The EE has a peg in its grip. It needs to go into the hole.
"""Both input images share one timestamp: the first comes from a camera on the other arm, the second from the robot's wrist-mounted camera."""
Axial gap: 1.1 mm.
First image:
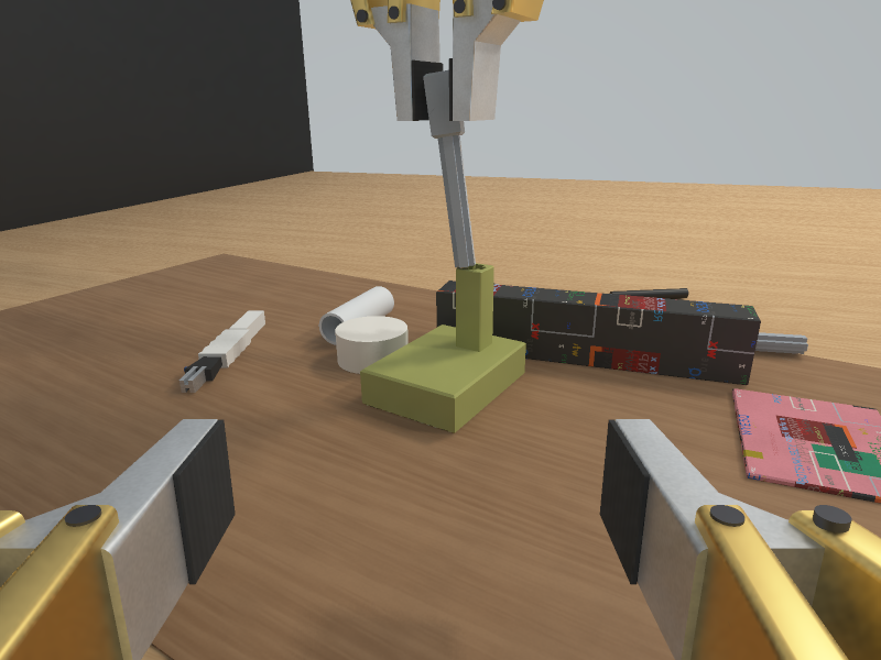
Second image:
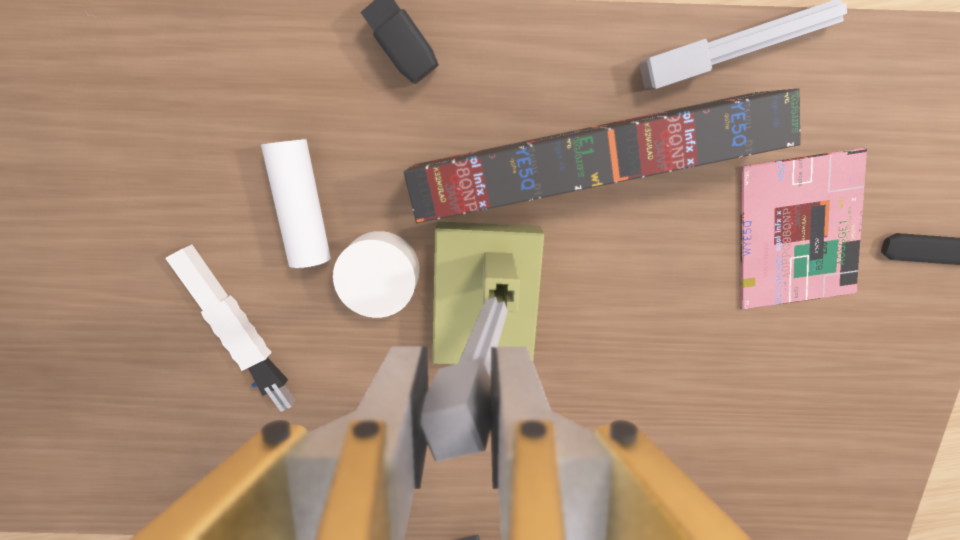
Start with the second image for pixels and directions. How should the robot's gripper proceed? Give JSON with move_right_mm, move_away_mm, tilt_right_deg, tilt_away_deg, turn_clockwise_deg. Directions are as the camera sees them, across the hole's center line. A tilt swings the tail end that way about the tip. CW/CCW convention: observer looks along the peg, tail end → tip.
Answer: {"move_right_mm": 2.8, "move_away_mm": -4.3, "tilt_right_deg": 9, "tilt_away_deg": 2, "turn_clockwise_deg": 23}
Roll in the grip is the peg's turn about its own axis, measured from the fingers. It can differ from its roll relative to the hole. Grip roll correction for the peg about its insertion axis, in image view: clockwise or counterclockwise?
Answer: clockwise
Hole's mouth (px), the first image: (475, 266)
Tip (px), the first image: (465, 266)
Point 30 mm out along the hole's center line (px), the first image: (476, 197)
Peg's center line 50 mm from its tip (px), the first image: (450, 145)
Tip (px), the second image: (494, 308)
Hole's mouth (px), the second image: (501, 295)
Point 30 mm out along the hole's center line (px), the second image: (505, 329)
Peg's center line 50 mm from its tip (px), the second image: (471, 374)
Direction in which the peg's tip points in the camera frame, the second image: [0.15, -0.28, 0.95]
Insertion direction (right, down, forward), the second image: [0.00, -0.29, 0.96]
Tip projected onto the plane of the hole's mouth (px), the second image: (494, 307)
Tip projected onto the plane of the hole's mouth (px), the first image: (465, 268)
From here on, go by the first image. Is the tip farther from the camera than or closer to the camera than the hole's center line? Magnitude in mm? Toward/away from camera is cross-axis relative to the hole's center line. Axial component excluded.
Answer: Closer, 3.0 mm
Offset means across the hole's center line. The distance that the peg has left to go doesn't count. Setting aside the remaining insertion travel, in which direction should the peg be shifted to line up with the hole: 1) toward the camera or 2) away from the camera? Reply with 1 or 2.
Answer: 2
